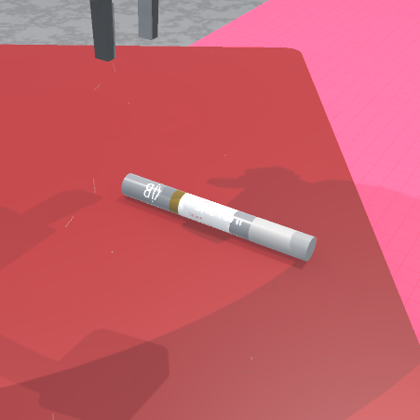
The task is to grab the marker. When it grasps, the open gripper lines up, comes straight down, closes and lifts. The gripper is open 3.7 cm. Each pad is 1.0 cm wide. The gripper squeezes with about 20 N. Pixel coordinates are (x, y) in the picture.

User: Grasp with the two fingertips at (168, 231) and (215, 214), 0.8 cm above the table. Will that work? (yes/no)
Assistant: no
